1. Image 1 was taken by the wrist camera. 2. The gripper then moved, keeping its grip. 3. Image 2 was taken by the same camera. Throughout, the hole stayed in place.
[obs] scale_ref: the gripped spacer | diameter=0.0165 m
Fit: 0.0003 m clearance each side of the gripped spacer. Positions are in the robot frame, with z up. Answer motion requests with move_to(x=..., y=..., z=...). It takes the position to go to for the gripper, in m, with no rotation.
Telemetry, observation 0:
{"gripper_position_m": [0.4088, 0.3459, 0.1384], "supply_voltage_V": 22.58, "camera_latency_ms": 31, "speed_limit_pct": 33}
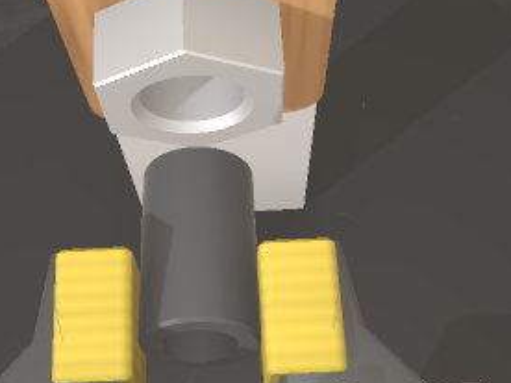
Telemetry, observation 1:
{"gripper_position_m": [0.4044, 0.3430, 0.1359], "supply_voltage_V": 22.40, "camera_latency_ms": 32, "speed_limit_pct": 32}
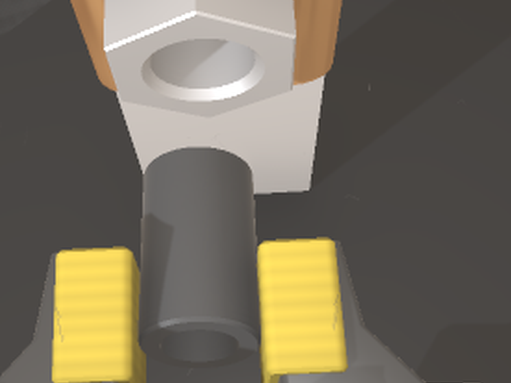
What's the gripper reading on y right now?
0.3430
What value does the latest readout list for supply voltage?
22.40 V
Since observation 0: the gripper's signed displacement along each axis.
[-0.0044, -0.0029, -0.0025]
